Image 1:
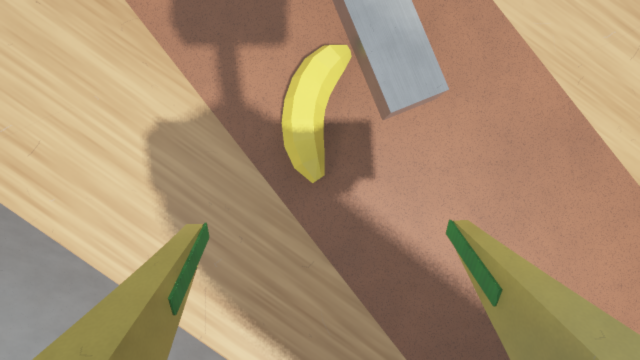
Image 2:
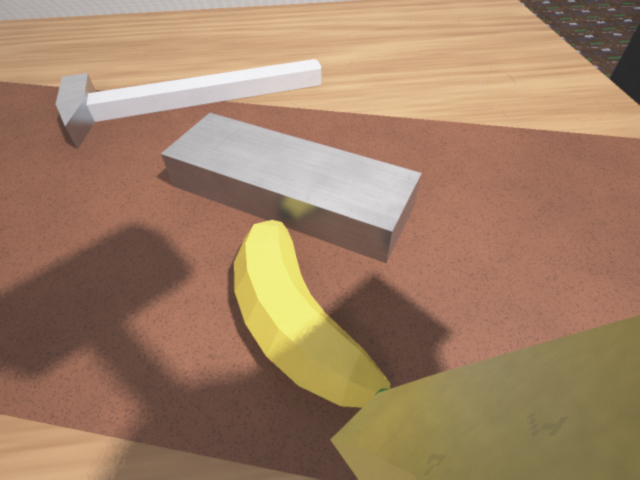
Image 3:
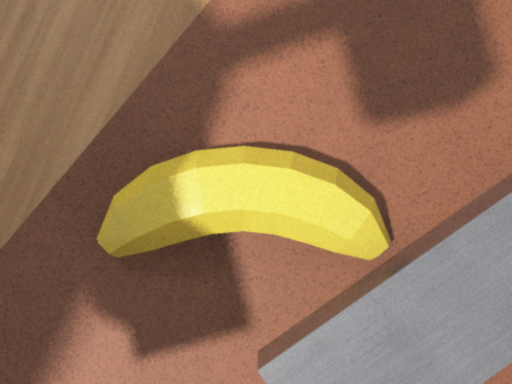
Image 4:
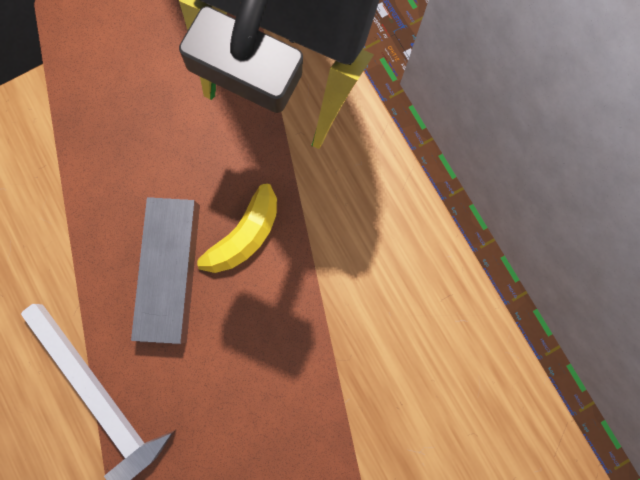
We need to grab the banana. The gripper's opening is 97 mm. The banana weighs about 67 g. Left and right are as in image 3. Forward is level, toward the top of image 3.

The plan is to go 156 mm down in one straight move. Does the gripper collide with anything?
Yes
